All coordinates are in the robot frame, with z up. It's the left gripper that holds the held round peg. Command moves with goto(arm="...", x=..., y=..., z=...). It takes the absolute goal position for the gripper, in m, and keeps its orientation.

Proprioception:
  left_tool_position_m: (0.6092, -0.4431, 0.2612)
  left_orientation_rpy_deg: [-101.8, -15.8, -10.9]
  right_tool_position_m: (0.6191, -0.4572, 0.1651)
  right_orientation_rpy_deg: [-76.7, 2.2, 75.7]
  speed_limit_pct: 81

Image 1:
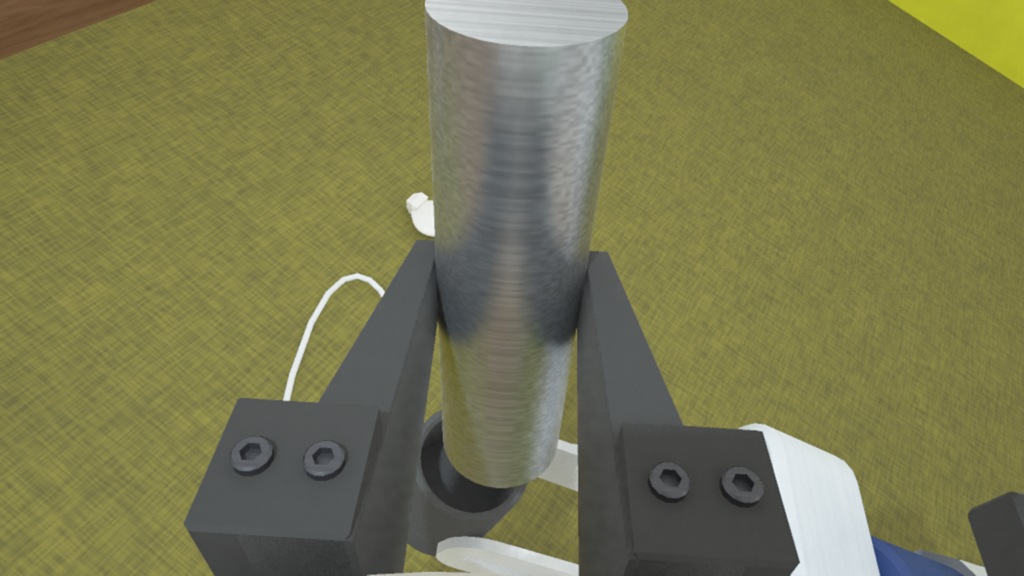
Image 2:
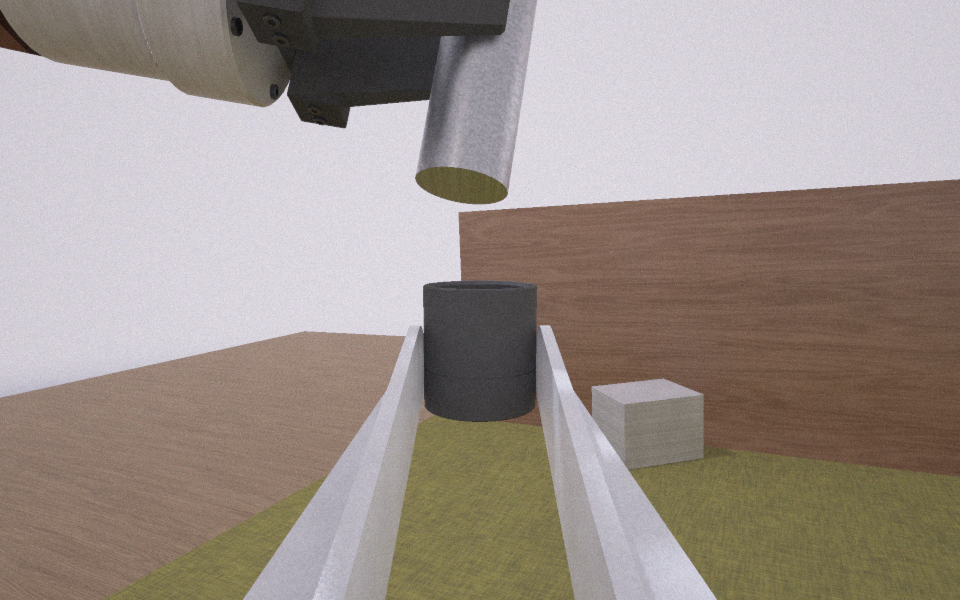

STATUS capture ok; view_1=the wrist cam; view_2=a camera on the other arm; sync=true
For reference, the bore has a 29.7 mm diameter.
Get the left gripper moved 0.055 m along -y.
goto(arm="left", x=0.6092, y=-0.4981, z=0.2612)
